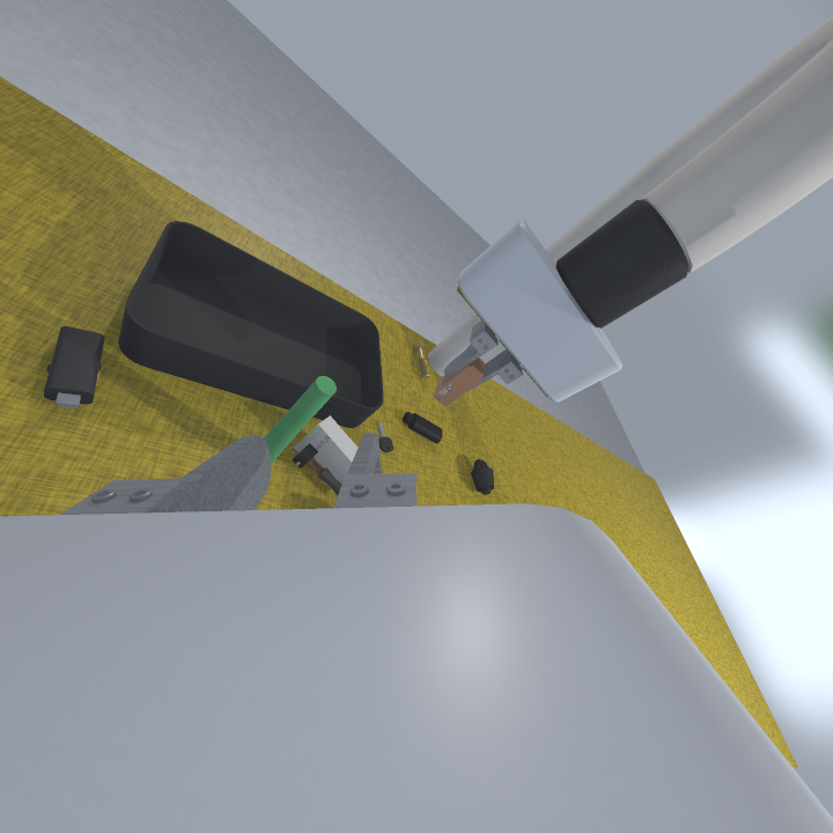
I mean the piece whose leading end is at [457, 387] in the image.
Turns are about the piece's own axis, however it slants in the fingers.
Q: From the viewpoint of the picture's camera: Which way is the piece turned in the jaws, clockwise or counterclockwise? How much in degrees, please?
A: counterclockwise, 4°
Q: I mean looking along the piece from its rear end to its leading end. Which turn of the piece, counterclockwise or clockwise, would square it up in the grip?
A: counterclockwise
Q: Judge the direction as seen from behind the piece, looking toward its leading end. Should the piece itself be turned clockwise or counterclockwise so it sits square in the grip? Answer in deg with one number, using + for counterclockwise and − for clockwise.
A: 4
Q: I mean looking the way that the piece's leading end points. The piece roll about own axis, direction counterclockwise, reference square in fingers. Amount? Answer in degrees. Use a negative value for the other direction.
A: -4
